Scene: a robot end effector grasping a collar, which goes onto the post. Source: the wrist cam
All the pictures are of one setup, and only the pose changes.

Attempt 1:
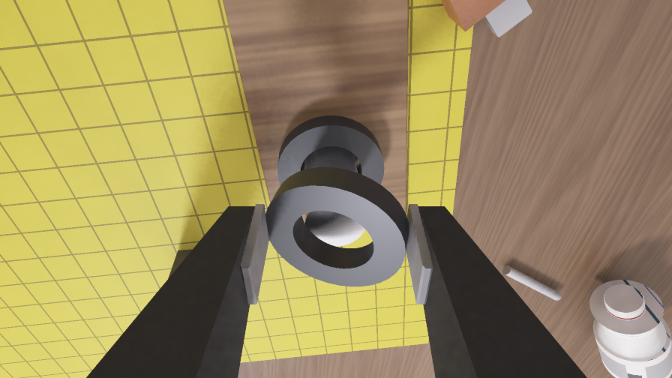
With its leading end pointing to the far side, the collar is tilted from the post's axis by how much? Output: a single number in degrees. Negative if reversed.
-4
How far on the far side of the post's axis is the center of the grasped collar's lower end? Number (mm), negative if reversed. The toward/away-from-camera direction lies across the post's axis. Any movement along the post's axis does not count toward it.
-8
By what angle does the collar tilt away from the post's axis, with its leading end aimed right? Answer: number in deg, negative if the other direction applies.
19

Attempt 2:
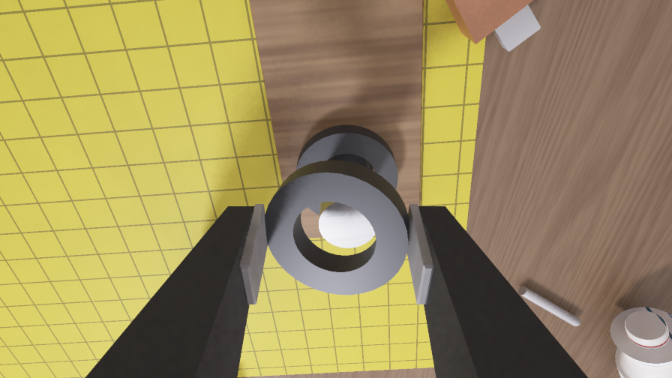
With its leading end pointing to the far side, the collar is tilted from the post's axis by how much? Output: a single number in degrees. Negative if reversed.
3
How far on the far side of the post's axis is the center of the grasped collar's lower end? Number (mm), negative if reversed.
-10
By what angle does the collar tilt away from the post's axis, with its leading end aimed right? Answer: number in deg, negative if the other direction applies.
11

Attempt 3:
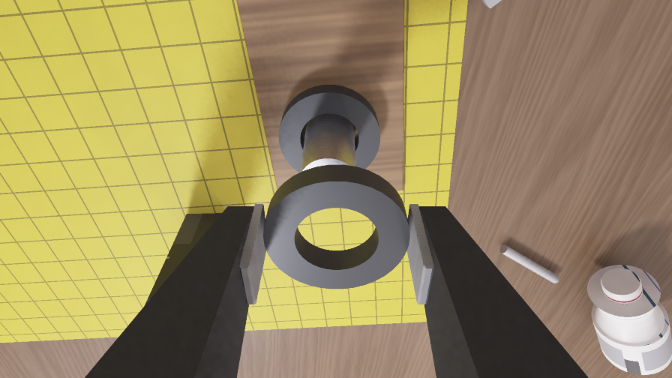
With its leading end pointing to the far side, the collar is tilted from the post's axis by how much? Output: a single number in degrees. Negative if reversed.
0
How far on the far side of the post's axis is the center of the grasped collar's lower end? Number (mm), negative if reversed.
-2
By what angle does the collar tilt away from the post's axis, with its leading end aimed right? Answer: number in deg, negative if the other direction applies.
0

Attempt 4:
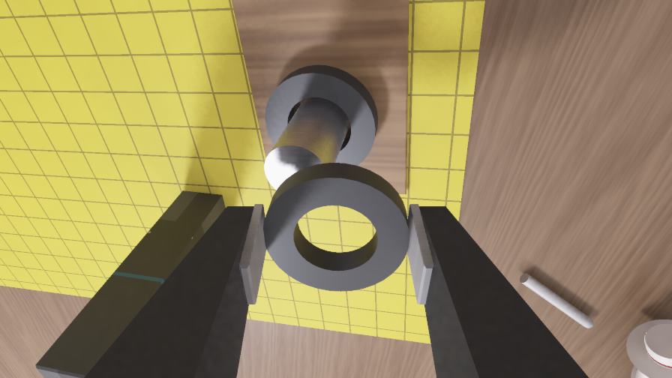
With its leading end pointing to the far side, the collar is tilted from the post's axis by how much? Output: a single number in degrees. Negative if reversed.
6
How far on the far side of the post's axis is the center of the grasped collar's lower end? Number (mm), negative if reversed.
4
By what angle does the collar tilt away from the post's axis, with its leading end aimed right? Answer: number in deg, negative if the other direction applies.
-6

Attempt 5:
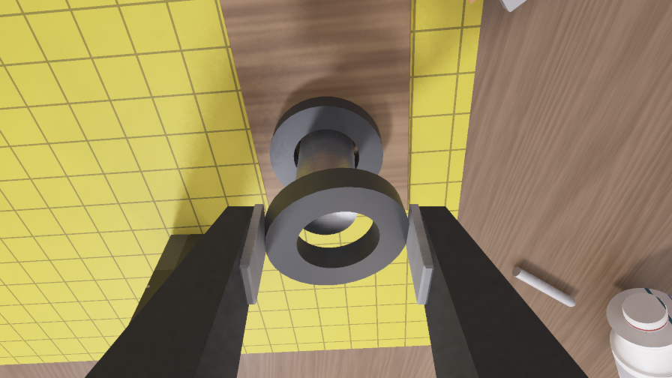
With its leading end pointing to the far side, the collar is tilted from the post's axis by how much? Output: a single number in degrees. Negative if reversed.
-5
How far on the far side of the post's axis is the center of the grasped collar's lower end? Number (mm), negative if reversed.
0
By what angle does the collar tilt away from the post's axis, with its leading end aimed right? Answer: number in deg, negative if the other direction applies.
-8
